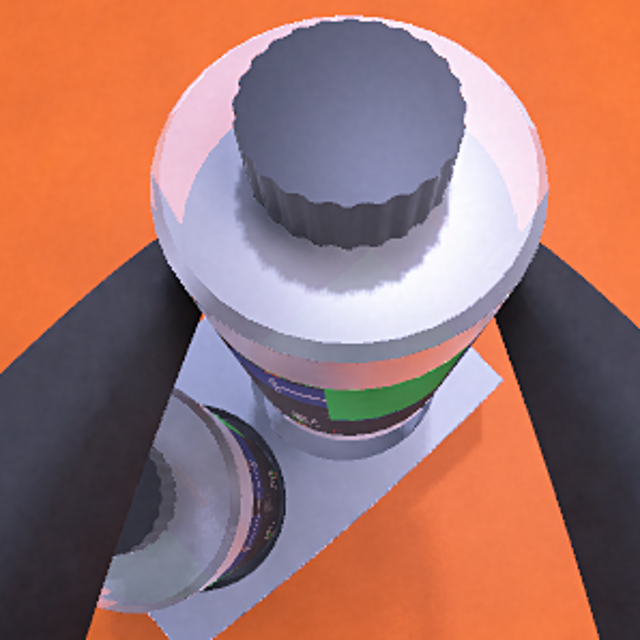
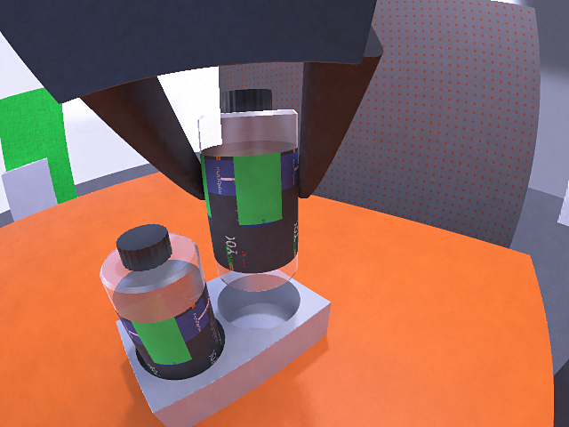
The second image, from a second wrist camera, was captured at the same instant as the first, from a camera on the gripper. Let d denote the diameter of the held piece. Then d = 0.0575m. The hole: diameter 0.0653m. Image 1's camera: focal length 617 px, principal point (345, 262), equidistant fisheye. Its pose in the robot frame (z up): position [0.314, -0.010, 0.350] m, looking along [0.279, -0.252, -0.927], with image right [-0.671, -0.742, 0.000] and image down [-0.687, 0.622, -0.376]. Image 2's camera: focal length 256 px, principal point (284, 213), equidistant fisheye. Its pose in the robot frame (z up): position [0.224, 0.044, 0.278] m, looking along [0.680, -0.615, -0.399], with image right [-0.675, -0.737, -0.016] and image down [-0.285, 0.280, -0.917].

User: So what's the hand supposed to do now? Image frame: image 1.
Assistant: It's lined up and straight, so guide it straight in.
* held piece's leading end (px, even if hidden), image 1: (348, 344)
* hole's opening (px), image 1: (343, 366)
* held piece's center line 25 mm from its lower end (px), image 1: (348, 320)
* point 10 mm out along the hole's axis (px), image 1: (343, 359)
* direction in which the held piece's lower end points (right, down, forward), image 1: [0.00, 0.37, 0.93]
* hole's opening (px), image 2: (258, 298)
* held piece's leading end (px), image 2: (257, 267)
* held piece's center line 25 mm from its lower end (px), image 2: (254, 236)
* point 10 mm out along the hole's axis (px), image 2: (257, 289)
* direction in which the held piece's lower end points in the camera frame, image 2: [0.02, 0.92, 0.40]
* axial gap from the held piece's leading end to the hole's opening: 31.0 mm
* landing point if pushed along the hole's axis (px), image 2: (260, 298)
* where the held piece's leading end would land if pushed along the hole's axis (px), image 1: (348, 366)
